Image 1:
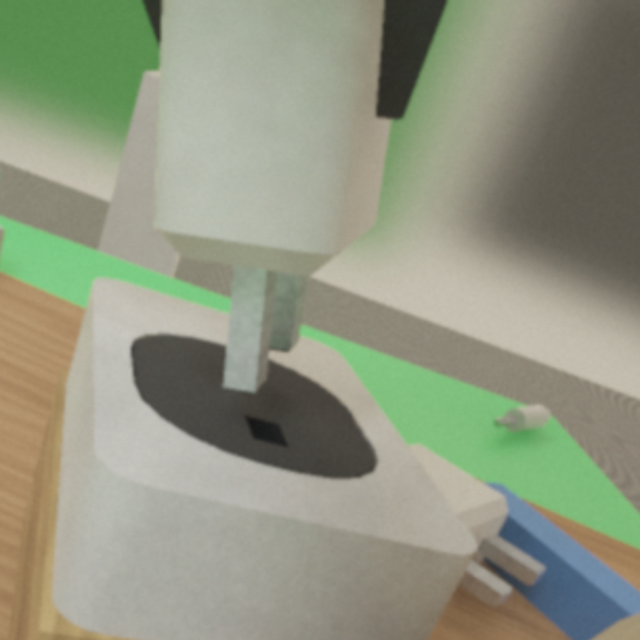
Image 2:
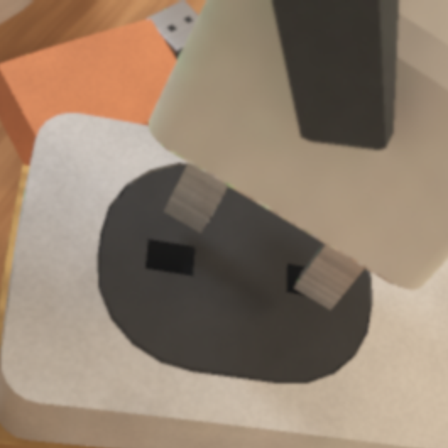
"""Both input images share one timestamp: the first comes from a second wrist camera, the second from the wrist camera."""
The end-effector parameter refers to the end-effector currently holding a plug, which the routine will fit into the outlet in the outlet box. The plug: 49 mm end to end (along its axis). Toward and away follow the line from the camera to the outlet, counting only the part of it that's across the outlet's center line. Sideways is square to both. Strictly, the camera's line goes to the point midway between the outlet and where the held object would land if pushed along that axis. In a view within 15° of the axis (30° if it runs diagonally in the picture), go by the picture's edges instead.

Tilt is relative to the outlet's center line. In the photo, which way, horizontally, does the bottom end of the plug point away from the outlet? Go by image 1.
Right

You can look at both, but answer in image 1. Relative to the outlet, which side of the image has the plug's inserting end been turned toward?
Right

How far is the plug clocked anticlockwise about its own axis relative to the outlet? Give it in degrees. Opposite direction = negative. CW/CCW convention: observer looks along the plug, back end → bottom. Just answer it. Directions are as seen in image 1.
-24
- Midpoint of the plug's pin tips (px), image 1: (265, 365)
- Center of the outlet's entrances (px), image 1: (252, 398)
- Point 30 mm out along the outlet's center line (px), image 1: (330, 188)
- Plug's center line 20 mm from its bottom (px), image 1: (280, 215)
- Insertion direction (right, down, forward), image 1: [-0.35, 0.84, 0.41]
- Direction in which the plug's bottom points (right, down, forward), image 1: [-0.11, 0.90, 0.42]
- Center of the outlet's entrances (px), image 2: (241, 269)
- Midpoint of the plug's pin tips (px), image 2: (251, 254)
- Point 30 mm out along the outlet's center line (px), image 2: (317, 170)
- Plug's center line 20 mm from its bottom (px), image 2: (311, 163)
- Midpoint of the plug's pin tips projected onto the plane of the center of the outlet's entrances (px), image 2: (239, 269)
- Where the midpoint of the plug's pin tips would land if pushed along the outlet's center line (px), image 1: (252, 398)
